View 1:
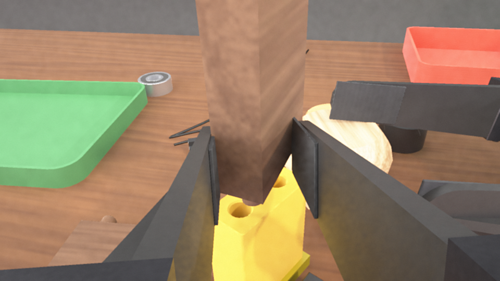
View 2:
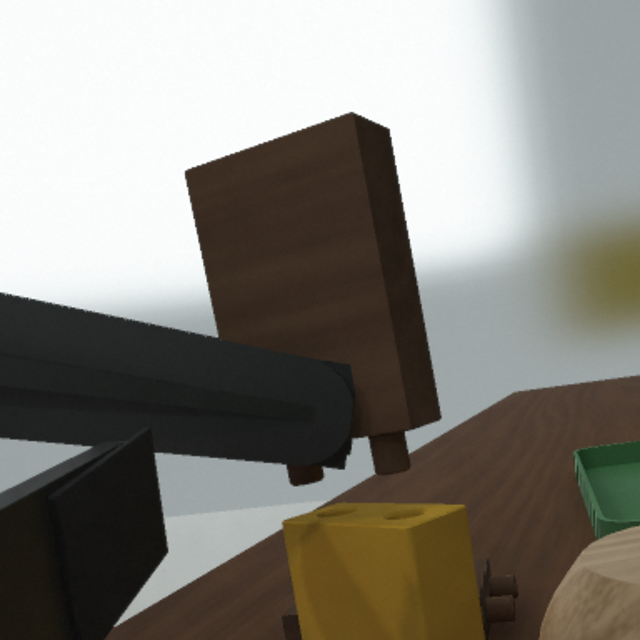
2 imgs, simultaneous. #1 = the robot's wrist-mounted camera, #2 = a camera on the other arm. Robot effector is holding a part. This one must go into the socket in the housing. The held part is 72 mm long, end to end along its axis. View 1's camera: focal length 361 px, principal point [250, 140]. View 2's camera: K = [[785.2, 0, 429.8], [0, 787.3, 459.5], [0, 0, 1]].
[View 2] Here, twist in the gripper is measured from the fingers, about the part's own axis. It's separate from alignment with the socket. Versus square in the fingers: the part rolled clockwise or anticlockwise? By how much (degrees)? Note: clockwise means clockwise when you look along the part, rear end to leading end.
27° clockwise

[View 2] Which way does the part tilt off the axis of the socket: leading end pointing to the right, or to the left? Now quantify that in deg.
2° right

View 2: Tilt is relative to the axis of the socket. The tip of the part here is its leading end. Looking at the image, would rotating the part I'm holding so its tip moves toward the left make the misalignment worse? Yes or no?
No

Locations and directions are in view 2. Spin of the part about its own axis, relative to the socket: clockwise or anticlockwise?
anticlockwise

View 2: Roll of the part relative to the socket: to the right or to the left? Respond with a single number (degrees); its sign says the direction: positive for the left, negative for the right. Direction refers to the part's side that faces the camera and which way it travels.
-18

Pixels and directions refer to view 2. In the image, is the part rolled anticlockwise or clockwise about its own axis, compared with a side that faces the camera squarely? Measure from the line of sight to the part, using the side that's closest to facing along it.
clockwise

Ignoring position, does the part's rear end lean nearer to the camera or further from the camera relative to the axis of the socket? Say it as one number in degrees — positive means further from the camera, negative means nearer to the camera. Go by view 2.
1

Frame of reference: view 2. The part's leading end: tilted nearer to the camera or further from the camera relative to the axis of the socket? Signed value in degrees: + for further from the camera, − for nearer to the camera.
-1

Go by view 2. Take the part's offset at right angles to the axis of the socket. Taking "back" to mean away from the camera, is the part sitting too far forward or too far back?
too far forward
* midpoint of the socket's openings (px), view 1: [259, 193]
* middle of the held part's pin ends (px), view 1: [264, 180]
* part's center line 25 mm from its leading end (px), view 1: [263, 125]
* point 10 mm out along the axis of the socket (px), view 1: [258, 173]
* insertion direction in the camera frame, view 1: [0.03, 0.85, 0.53]
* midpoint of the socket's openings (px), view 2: [370, 513]
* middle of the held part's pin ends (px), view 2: [349, 477]
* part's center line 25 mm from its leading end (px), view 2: [327, 366]
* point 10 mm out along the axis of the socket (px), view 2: [363, 469]
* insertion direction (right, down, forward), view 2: [0.15, 0.98, 0.12]
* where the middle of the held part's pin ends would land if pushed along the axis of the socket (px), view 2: [355, 516]
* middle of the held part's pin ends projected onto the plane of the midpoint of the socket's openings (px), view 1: [264, 198]
